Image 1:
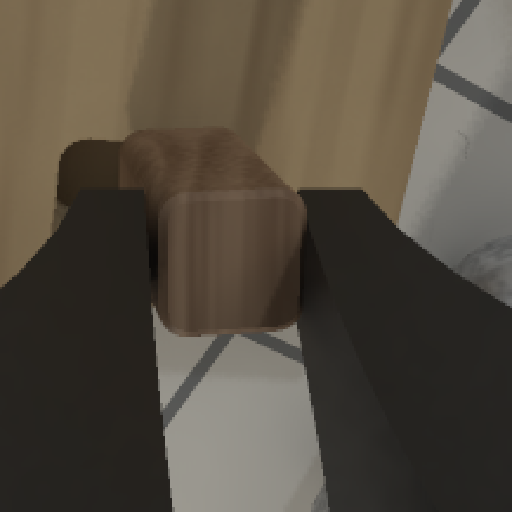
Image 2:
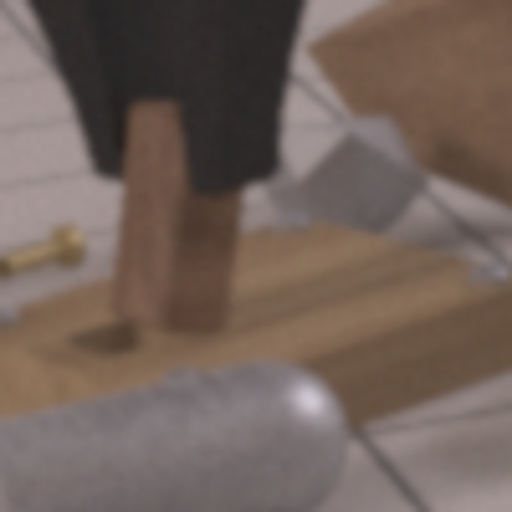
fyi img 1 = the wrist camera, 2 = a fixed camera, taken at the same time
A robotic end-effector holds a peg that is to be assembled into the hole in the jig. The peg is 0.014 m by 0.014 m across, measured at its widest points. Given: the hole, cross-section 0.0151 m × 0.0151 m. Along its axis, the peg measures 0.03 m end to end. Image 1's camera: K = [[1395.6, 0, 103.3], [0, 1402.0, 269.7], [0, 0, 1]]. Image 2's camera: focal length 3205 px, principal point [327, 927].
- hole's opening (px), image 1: [121, 201]
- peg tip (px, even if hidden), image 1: [179, 188]
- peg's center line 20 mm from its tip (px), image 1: [213, 235]
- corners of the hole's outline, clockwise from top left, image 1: [61, 137], [194, 148], [177, 261], [50, 252]
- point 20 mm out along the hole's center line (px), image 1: [128, 296]
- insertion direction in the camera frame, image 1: [-0.03, -0.53, 0.85]
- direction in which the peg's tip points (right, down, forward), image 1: [-0.11, -0.29, 0.95]
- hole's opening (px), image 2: [125, 334]
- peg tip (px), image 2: [167, 321]
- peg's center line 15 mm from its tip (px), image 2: [180, 218]
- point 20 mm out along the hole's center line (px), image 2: [106, 200]
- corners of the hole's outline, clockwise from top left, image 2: [54, 338], [138, 311], [196, 329], [112, 357]
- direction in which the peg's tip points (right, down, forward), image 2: [-0.14, 0.92, 0.36]
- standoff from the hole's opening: 2.2 mm
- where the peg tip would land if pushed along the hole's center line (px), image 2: [169, 335]
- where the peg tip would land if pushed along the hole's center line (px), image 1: [178, 178]

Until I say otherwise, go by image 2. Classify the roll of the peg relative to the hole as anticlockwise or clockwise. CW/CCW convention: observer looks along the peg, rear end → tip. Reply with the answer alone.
anticlockwise

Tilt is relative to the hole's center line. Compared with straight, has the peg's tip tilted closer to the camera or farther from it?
Closer to the camera.

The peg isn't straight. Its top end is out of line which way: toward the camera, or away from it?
away

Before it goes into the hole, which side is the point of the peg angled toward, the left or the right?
It's angled toward the left.

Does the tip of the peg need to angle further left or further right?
Further right

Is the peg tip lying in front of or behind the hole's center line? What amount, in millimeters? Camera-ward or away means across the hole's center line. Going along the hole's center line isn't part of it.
3.4 mm in front

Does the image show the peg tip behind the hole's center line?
no

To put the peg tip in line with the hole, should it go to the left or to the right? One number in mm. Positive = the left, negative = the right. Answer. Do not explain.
+6.3

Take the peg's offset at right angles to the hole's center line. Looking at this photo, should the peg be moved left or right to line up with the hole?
It should be moved left.
